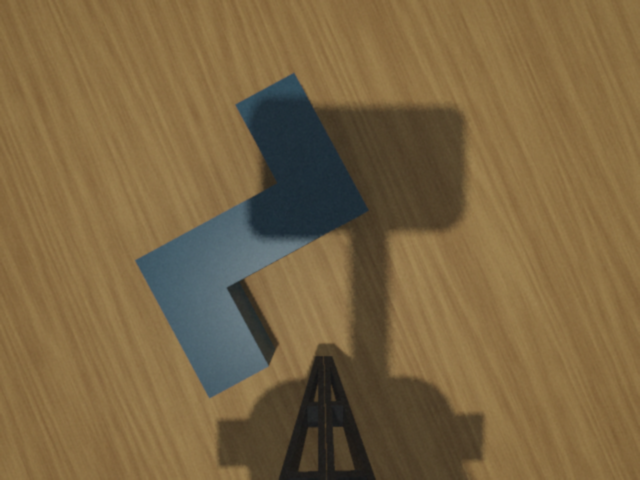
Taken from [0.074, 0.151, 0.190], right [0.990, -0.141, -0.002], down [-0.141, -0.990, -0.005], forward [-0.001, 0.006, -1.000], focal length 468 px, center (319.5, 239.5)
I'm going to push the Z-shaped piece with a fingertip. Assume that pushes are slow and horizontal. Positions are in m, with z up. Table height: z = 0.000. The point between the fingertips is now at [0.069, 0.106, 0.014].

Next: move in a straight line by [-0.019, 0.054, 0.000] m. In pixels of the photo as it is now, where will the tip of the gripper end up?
[254, 228]

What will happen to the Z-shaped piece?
It slides along with almost no turn.
